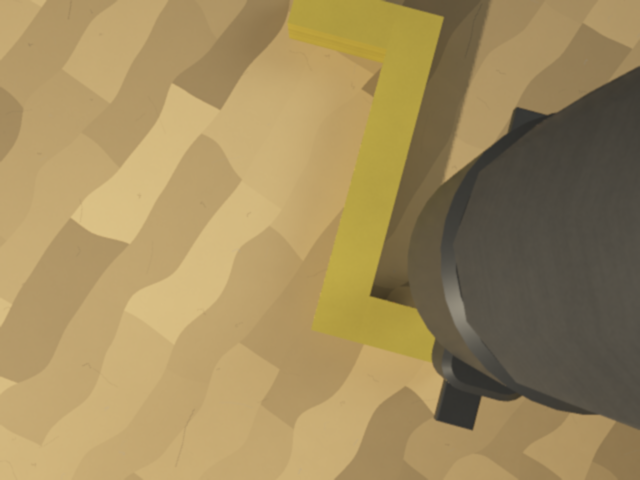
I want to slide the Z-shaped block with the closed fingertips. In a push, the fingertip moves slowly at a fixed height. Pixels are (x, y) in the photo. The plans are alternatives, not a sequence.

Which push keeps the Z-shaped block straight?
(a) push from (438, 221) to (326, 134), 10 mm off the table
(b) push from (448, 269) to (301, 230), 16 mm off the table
(a)

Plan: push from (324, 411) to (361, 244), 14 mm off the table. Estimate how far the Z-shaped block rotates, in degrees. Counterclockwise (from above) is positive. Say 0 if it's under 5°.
0

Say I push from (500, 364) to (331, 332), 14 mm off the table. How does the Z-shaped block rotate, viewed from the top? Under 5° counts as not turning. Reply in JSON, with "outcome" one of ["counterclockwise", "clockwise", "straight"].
{"outcome": "clockwise"}

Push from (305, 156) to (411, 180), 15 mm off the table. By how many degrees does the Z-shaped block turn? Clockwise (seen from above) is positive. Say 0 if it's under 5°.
0

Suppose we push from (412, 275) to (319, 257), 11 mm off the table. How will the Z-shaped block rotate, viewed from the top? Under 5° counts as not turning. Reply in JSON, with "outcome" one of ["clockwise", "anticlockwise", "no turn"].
{"outcome": "clockwise"}
